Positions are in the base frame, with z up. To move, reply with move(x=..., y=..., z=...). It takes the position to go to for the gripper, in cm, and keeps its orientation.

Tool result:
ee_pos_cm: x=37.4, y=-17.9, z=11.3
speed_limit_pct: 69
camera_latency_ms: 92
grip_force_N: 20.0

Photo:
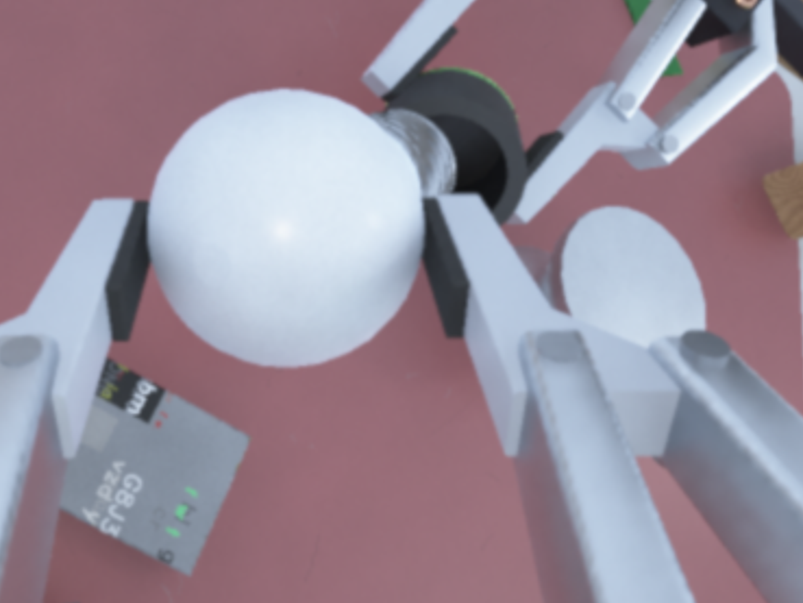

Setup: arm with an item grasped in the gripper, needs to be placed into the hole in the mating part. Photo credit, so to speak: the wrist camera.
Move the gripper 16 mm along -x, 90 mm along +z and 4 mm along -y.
move(x=35.8, y=-18.3, z=20.3)
